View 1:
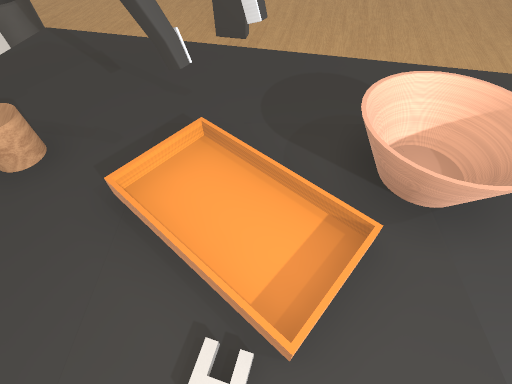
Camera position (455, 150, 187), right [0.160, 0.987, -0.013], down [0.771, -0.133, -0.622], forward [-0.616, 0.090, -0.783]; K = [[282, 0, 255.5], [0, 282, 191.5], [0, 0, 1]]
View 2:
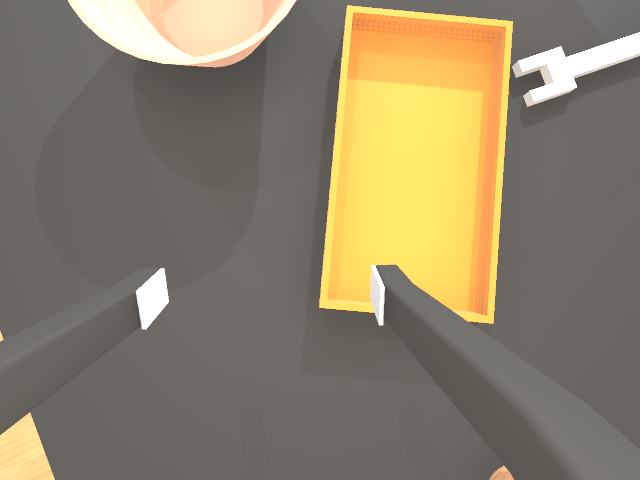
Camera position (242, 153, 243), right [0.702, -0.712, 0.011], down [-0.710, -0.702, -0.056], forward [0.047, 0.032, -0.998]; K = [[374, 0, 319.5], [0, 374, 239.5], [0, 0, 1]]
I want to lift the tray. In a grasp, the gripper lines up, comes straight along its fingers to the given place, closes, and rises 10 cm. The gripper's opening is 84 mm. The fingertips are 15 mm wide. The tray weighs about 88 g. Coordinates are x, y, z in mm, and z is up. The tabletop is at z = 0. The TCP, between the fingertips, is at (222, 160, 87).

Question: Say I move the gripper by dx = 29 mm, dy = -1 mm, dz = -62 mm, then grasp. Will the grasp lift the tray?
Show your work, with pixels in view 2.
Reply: Open fingertips: (247, 243) and (391, 241)
Their height above the table: 25 mm
Way in: clear.
Between the pads: nothing. They close 2 mm short of it.
Answer: No.
